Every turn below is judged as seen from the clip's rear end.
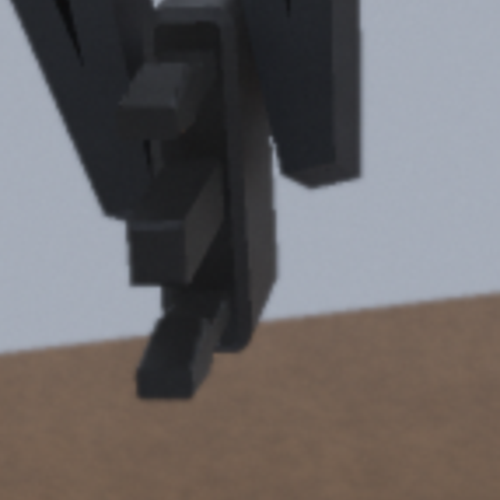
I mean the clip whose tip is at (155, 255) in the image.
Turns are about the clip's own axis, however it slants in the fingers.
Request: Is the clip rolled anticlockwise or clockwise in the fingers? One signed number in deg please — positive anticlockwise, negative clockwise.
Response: 12
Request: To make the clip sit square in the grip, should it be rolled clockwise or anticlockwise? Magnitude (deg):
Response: Clockwise, 12°
